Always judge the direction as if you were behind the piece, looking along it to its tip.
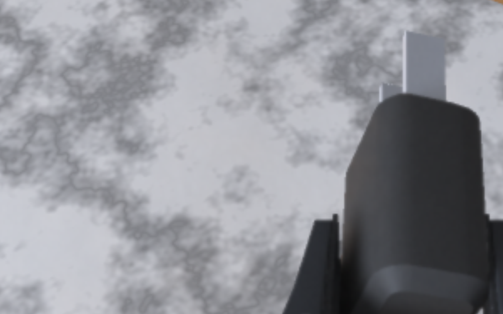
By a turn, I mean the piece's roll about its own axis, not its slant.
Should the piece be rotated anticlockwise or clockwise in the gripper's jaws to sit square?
Anticlockwise

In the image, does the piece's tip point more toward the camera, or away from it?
Away
